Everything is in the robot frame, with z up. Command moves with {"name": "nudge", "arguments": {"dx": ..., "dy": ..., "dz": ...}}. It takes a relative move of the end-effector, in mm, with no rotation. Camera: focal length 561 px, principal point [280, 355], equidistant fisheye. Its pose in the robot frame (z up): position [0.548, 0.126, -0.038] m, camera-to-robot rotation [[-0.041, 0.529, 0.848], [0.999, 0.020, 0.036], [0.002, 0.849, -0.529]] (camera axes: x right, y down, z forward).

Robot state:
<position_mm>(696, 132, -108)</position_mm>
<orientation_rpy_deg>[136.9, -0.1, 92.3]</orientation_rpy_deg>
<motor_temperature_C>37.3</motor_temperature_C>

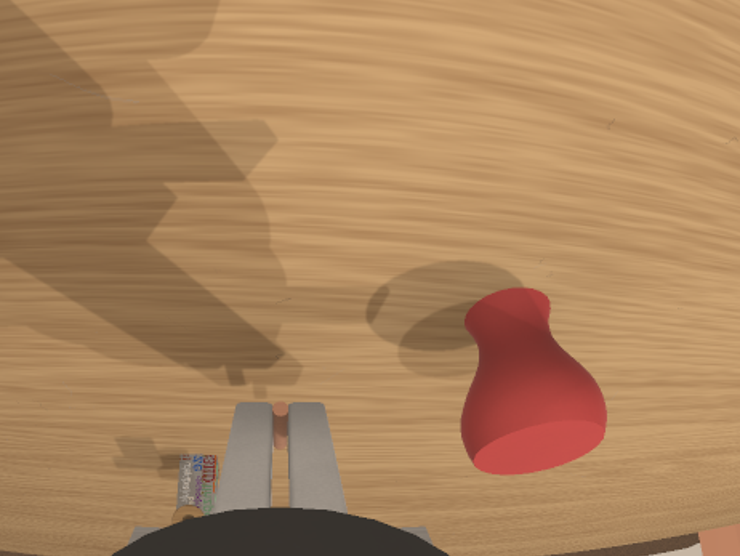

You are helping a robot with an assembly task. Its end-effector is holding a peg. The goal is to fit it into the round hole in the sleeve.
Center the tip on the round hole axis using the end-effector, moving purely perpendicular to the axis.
{"name": "nudge", "arguments": {"dx": 0, "dy": -32, "dz": 14}}
